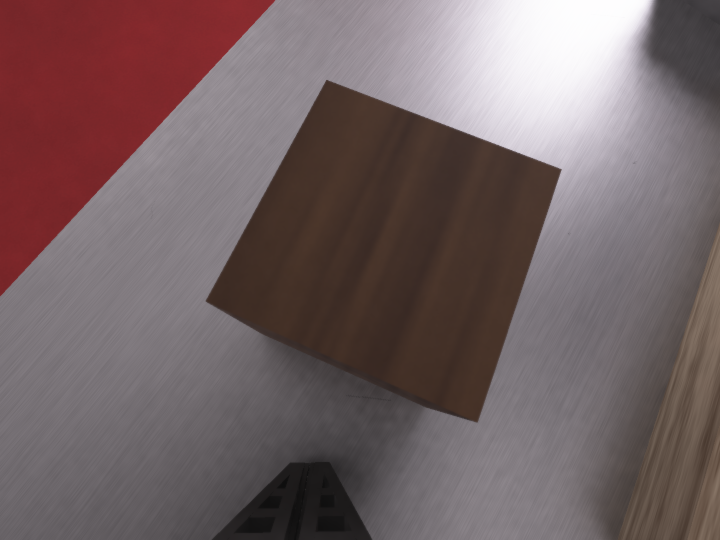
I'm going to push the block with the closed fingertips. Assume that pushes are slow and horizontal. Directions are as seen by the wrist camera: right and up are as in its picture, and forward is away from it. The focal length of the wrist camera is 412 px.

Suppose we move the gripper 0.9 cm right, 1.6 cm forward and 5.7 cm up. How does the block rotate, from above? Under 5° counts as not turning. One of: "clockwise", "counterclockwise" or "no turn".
clockwise

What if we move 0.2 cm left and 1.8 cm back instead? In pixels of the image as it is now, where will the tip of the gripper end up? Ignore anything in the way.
[292, 507]

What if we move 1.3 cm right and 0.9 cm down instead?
[352, 503]
